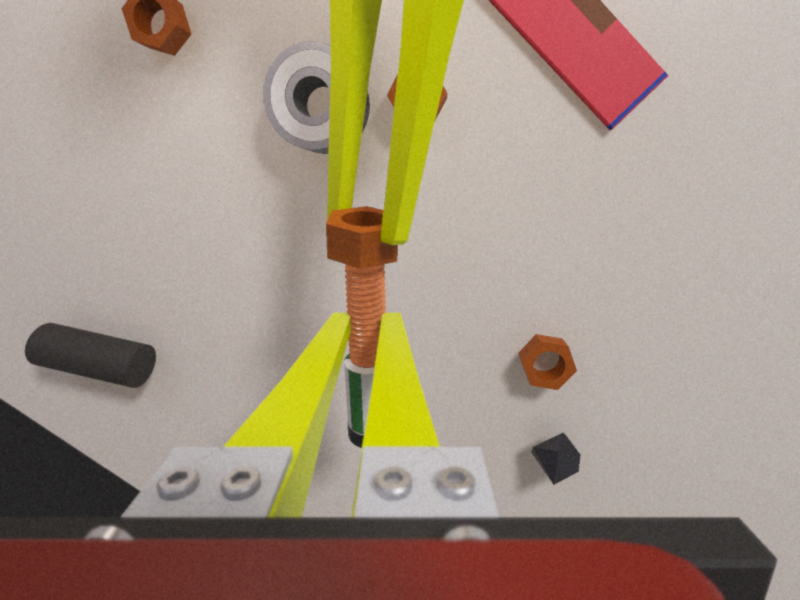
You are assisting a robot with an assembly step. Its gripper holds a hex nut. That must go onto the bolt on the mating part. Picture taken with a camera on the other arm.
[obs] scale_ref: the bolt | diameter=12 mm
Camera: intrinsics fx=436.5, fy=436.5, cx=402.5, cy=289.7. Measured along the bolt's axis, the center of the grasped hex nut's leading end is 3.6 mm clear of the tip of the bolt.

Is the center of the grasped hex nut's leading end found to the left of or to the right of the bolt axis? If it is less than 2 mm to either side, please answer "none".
none

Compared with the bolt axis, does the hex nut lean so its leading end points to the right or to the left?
left

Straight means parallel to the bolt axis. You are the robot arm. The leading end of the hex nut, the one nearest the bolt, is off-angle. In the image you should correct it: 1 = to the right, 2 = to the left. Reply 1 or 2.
1

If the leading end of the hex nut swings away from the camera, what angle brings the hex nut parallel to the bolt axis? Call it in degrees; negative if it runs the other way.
-5

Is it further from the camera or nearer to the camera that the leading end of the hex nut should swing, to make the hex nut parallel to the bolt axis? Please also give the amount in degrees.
nearer, 5°

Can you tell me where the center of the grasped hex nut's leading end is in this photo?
(363, 252)

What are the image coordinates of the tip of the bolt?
(364, 264)

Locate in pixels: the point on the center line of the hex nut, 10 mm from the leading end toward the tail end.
(364, 219)

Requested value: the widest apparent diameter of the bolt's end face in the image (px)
40 px

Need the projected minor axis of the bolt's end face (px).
14 px

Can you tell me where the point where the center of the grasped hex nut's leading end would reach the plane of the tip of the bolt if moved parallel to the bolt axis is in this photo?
(364, 264)
